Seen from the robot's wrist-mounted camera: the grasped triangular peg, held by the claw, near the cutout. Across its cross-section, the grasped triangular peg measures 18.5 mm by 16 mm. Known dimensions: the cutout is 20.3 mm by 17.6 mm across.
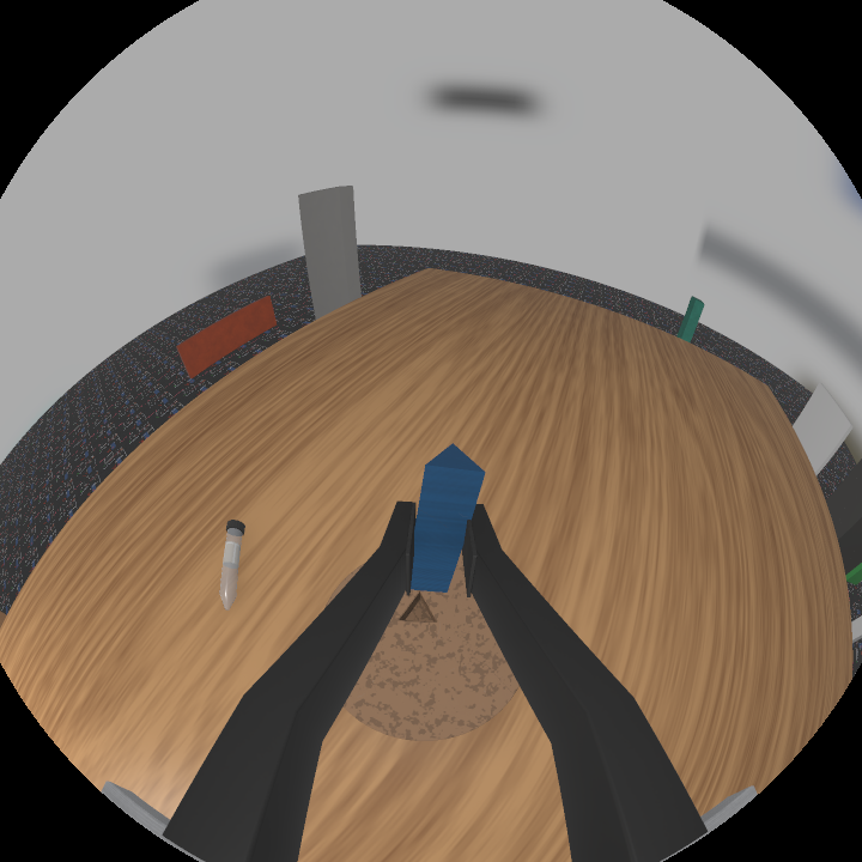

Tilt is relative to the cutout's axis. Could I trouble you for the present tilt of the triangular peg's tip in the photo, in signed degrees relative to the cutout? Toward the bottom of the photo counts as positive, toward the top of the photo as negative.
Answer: +17°
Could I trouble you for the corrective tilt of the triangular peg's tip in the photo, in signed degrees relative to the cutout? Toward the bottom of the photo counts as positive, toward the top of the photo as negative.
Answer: -17°
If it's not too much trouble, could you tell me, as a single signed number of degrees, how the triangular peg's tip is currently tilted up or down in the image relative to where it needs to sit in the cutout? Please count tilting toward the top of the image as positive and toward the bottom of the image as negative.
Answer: -17°
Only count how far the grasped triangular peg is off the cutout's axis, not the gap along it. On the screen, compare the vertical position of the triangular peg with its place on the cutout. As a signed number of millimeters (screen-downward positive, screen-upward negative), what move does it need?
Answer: +6.0 mm
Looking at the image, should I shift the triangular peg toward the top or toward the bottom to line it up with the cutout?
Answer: Shift it toward the bottom of the image.
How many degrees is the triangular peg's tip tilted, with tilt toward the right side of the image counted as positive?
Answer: -8°
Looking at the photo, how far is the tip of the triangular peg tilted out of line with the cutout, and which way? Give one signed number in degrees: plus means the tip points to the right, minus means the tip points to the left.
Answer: -8°
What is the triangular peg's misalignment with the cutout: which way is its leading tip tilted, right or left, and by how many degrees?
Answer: Left, 8 degrees
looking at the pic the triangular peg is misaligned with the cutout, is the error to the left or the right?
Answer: to the right
